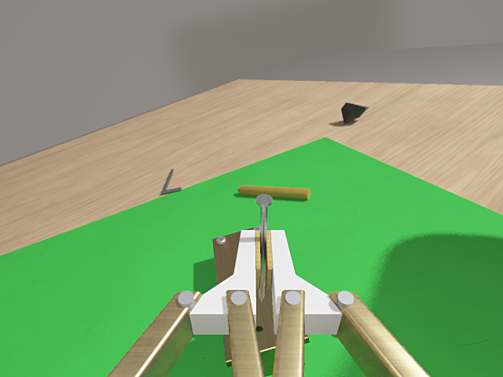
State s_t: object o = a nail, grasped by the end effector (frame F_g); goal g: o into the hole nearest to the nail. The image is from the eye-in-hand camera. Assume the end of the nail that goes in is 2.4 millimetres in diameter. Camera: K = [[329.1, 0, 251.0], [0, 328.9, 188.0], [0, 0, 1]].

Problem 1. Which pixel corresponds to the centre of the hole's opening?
[258, 330]
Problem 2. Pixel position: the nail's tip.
[261, 301]
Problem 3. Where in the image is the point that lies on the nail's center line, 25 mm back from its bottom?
[262, 262]
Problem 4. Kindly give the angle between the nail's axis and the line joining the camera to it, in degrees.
34
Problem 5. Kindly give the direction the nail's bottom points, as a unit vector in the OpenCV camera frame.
[0.00, 0.80, 0.61]
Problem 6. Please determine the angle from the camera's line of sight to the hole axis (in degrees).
39
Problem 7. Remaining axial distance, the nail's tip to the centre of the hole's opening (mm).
8.5 mm
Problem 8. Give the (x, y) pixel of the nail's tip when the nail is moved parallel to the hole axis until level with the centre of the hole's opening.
[265, 315]
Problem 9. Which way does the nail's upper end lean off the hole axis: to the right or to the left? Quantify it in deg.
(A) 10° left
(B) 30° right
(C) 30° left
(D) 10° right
D
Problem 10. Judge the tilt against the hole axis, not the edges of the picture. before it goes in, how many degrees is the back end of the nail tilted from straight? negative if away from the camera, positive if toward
+11°
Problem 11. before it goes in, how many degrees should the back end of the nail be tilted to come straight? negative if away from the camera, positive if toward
-11°
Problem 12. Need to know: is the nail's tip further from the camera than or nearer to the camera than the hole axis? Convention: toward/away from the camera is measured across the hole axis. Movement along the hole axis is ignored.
Further
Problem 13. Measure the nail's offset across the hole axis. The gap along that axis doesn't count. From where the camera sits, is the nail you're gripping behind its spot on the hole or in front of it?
Behind
